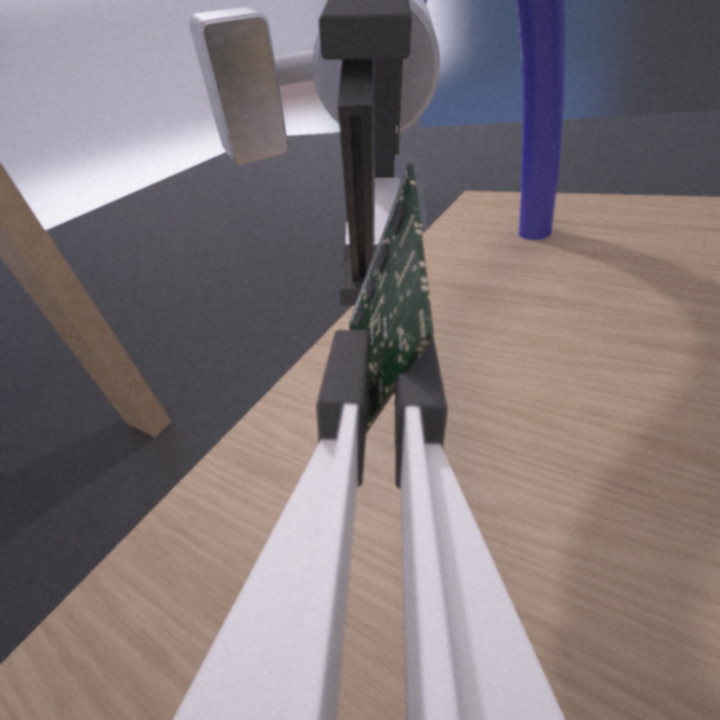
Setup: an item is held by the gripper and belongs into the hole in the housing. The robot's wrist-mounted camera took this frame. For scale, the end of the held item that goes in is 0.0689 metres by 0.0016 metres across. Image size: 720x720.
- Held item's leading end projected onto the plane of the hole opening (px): (376, 223)
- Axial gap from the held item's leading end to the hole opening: 15 mm

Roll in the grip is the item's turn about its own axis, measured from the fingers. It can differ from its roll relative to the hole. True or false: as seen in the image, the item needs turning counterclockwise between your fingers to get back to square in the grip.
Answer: True

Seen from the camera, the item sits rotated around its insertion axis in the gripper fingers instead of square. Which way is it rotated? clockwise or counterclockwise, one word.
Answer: clockwise
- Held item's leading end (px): (375, 258)
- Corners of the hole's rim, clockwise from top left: (349, 117), (360, 117), (366, 278), (359, 278)

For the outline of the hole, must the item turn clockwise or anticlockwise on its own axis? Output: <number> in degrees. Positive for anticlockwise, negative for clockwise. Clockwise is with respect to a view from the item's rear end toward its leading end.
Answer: 16.0

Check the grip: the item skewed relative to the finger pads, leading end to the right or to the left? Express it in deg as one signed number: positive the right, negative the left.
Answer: -3.3
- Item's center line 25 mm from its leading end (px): (376, 318)
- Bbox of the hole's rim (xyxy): [349, 117, 366, 278]

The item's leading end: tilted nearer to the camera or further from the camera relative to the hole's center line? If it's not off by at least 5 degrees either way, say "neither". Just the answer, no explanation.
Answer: Further

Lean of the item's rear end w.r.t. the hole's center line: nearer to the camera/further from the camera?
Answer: Nearer
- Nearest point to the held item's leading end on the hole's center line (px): (357, 251)
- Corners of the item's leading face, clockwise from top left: (406, 166), (412, 168), (353, 319), (349, 319)

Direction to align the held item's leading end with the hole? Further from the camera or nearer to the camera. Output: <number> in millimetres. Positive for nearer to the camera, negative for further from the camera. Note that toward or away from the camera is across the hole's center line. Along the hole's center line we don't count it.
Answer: 3

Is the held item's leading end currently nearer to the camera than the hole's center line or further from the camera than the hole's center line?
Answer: Further
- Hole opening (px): (359, 216)

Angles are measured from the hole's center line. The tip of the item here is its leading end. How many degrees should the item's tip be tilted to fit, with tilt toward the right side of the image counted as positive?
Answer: 2.1°

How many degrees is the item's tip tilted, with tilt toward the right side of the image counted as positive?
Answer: -2.1°
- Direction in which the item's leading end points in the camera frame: [0.00, -0.84, 0.54]
